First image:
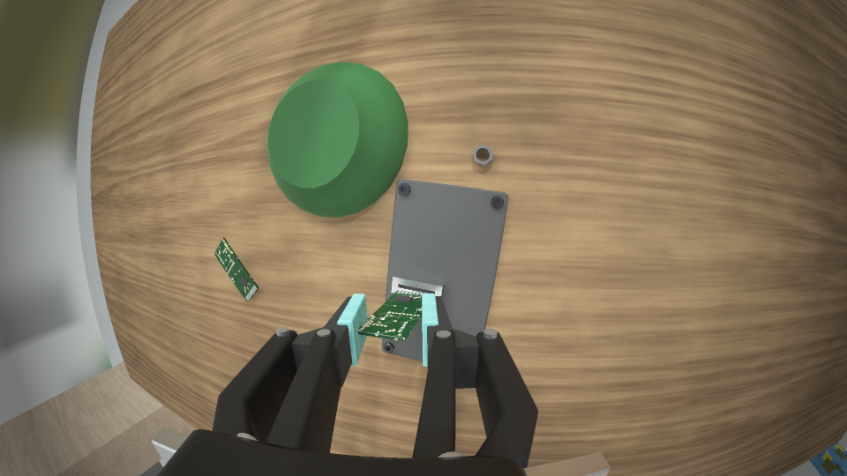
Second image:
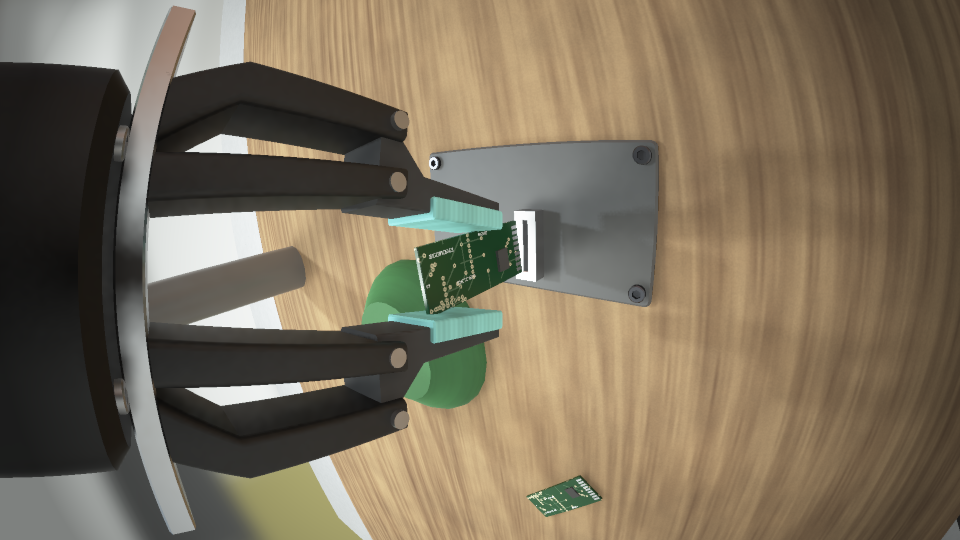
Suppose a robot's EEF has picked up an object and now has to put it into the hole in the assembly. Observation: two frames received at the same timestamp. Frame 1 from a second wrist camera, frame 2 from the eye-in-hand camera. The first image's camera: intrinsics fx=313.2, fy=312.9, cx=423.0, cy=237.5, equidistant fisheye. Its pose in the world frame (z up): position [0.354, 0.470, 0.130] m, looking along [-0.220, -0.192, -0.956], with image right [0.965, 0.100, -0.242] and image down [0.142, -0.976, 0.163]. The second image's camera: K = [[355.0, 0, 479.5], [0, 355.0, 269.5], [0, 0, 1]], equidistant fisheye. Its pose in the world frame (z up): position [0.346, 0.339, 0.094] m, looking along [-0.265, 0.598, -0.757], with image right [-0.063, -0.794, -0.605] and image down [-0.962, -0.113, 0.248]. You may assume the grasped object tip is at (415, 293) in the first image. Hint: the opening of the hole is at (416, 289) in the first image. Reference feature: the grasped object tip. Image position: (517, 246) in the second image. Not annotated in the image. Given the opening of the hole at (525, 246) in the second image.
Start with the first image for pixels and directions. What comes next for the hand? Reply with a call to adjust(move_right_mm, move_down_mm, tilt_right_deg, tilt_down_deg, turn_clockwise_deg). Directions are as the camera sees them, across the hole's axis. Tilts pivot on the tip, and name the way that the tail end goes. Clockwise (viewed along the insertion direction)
adjust(-1.0, -0.1, 0, 0, 7)
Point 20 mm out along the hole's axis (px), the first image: (405, 302)
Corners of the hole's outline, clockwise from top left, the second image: (522, 220), (527, 220), (528, 271), (523, 271)
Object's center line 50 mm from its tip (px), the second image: (424, 282)
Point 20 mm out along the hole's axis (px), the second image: (496, 257)
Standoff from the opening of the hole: 5.7 mm
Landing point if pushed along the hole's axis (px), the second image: (525, 243)
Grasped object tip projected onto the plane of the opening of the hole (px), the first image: (418, 290)
